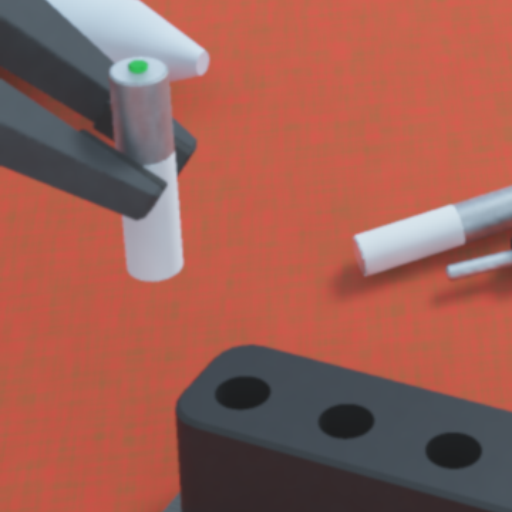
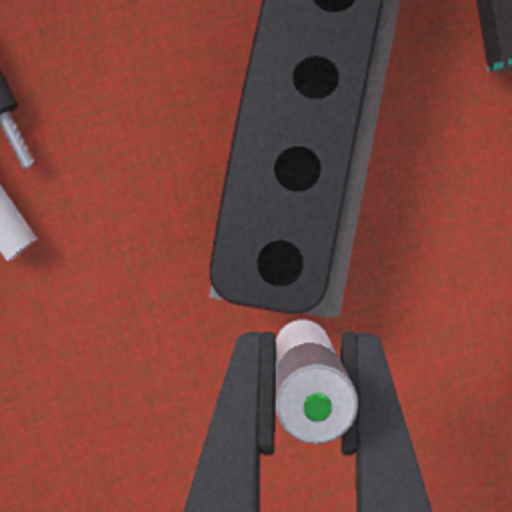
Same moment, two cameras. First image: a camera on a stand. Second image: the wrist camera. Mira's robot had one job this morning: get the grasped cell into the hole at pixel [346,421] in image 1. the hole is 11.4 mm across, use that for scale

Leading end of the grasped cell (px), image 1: (155, 266)
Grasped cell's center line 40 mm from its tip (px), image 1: (140, 88)
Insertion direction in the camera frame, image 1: [-0.07, 0.88, 0.46]
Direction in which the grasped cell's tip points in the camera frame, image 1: [-0.07, 0.86, 0.51]
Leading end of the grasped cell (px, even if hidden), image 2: (302, 346)
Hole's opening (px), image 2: (297, 168)
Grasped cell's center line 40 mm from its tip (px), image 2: (315, 397)
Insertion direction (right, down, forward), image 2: [-0.06, -0.22, 0.97]
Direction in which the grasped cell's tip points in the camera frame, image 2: [-0.11, -0.21, 0.97]
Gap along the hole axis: 32.4 mm
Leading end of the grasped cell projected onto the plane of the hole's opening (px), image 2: (303, 323)
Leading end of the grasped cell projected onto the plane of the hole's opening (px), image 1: (163, 399)
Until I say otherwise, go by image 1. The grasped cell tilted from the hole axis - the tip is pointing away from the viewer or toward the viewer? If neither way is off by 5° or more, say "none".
none
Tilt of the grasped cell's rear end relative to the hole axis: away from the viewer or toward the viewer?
Toward
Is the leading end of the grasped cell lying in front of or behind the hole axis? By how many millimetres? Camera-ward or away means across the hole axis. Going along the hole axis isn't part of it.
Behind, 11.0 mm
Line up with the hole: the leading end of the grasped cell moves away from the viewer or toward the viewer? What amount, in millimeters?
Toward, 11.0 mm
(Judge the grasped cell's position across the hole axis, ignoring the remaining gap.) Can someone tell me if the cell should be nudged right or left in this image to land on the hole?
It should be nudged right.
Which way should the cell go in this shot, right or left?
It should go right.
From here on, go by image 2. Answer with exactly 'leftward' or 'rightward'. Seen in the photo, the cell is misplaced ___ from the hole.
rightward
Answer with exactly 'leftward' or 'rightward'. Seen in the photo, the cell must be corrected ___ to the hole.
leftward
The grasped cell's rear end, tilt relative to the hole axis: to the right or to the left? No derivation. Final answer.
Right
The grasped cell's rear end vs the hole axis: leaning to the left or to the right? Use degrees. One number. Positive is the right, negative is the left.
3
